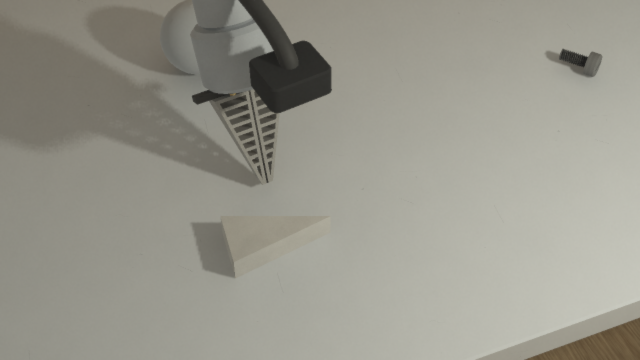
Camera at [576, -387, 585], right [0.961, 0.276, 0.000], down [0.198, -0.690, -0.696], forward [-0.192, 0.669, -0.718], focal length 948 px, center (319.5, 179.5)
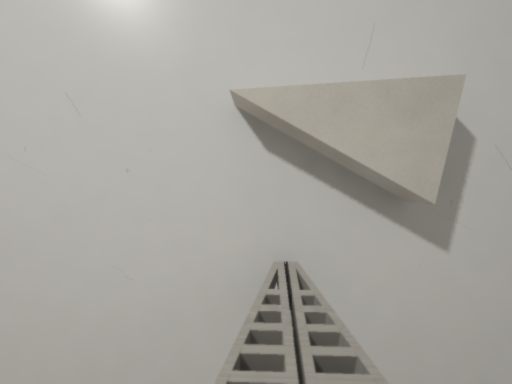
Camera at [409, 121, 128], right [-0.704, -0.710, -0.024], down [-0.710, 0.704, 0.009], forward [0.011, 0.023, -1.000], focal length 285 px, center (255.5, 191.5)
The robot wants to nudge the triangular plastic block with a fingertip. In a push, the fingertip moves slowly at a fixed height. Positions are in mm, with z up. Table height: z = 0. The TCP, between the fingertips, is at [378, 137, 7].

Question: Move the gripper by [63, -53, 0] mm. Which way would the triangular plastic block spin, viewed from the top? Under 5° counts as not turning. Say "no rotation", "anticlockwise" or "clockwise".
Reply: clockwise

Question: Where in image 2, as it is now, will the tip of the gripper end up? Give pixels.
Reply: [270, 73]
